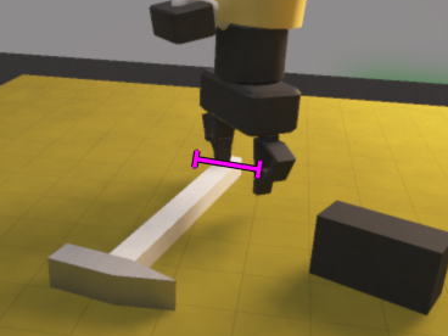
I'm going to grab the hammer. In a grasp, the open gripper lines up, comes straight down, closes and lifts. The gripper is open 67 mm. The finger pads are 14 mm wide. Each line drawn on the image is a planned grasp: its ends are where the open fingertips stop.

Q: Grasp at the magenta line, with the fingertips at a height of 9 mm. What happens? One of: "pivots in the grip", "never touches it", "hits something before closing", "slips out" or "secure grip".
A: pivots in the grip
